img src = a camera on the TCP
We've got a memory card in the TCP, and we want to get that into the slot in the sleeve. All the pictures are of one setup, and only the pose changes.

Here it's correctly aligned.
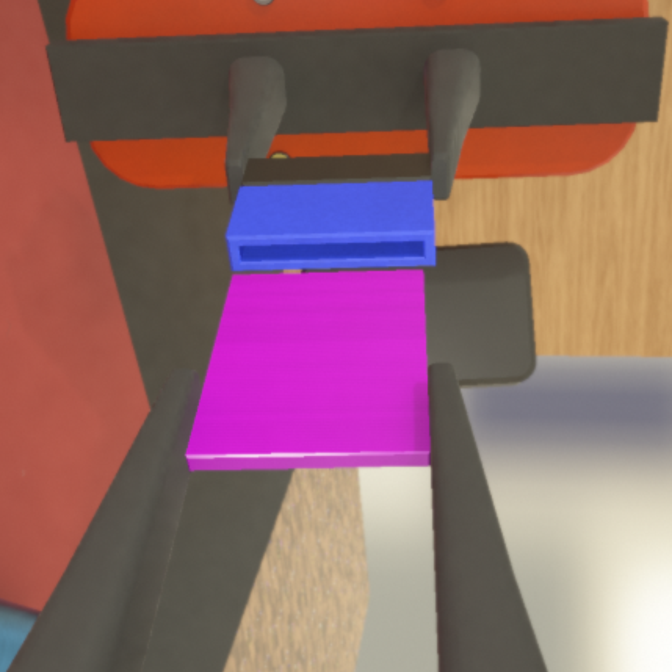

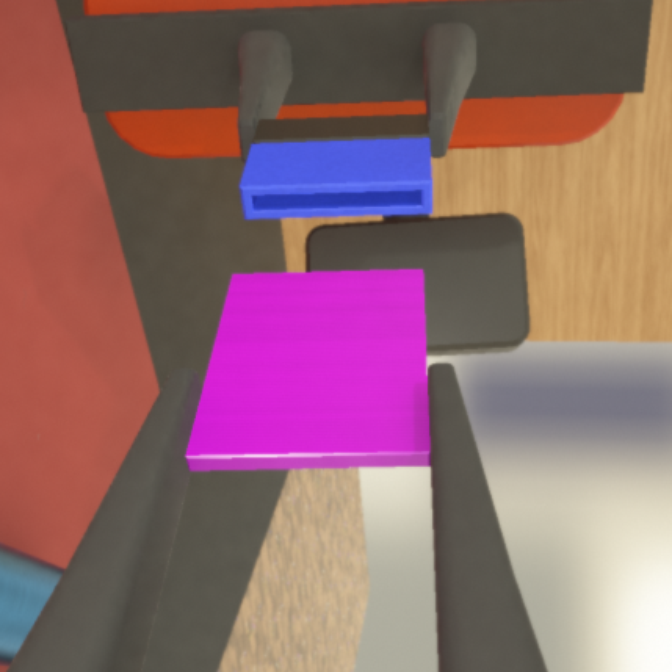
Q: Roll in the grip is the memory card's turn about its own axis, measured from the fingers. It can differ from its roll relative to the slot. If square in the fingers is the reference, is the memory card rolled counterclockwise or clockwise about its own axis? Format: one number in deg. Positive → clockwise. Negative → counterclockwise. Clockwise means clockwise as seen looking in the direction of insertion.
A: 0.0
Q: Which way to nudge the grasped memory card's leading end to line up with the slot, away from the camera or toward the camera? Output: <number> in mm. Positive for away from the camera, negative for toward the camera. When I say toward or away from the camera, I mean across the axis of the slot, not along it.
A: -0.1
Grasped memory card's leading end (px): (328, 277)

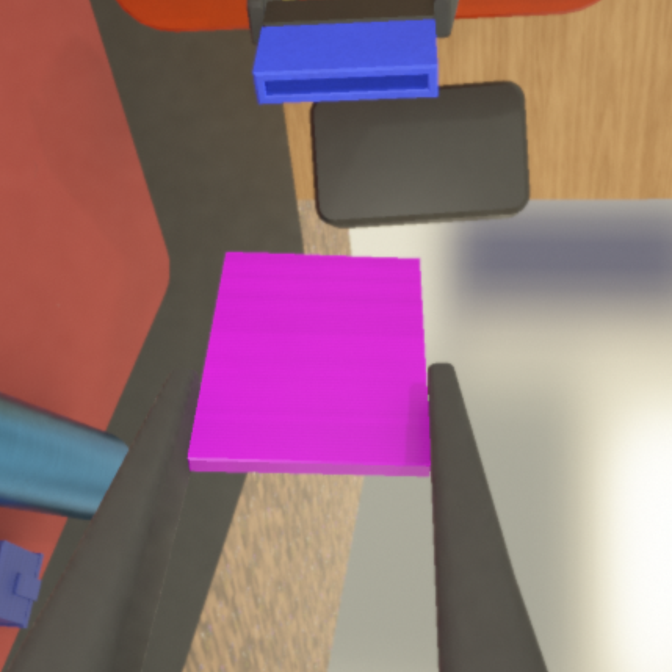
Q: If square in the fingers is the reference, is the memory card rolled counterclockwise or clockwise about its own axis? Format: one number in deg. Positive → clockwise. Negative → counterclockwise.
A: 5.0
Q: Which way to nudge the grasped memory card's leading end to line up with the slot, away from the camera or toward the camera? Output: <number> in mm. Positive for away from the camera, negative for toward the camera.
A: -3.2
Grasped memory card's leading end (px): (323, 260)

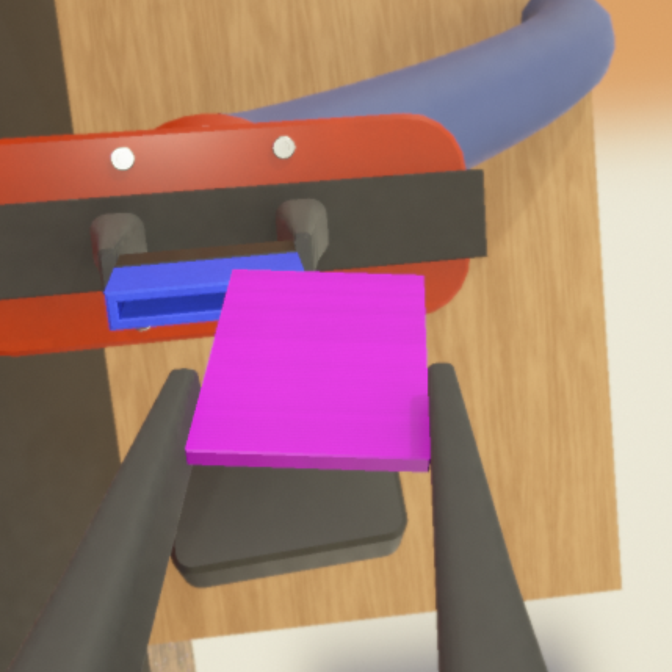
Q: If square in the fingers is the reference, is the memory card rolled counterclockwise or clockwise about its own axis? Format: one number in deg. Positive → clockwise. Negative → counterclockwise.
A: 4.1
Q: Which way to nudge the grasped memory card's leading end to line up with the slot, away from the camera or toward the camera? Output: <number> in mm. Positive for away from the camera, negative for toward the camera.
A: 3.3
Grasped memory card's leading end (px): (328, 278)

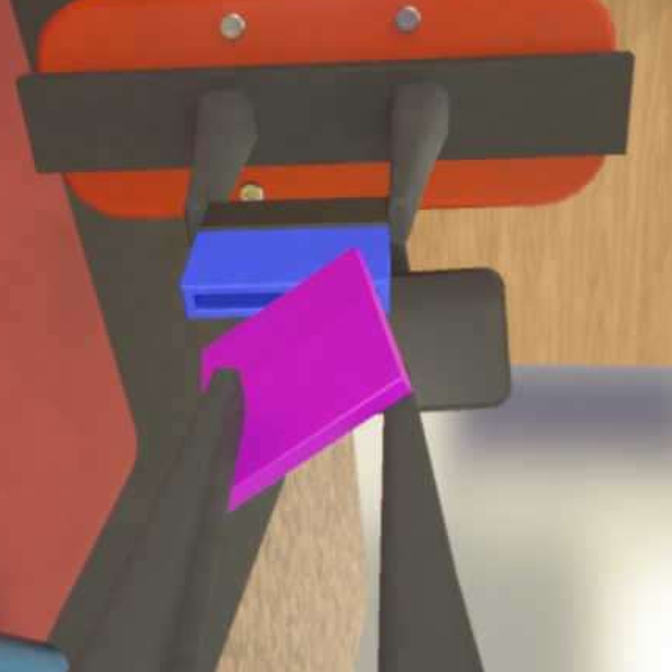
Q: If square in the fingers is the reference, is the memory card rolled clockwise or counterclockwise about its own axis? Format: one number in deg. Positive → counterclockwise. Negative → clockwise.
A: 31.3
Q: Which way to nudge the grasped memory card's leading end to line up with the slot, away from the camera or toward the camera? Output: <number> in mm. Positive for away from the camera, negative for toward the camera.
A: 2.0
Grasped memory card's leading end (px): (282, 304)

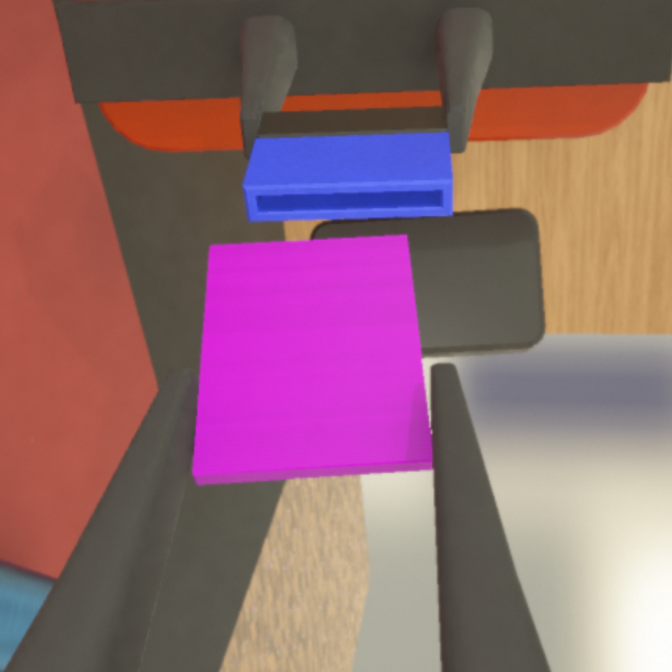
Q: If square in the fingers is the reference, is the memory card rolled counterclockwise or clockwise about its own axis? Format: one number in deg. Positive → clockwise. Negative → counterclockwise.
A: 2.1
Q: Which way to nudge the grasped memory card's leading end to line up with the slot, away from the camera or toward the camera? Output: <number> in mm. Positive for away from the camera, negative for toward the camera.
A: -0.7
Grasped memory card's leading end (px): (309, 245)

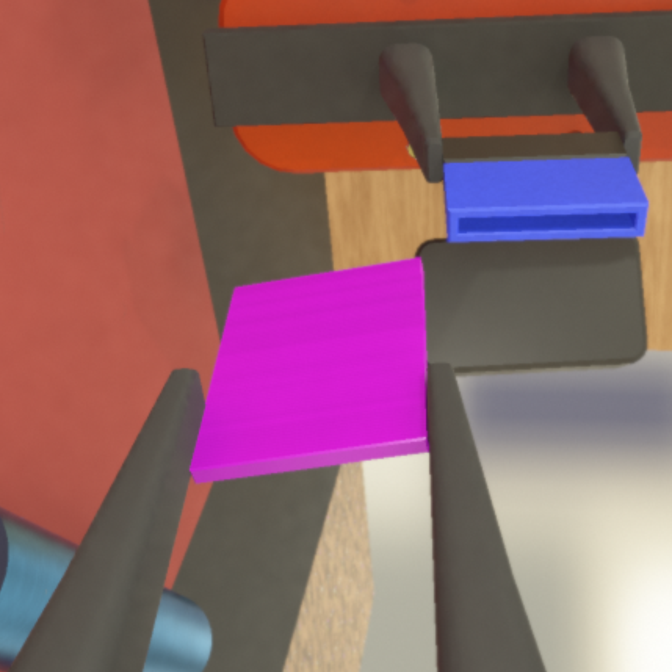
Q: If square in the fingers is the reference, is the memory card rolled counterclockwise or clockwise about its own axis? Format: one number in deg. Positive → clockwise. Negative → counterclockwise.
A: -9.2
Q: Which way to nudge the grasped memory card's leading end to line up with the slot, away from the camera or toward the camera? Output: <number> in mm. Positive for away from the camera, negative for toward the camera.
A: 3.2
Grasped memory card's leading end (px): (328, 278)
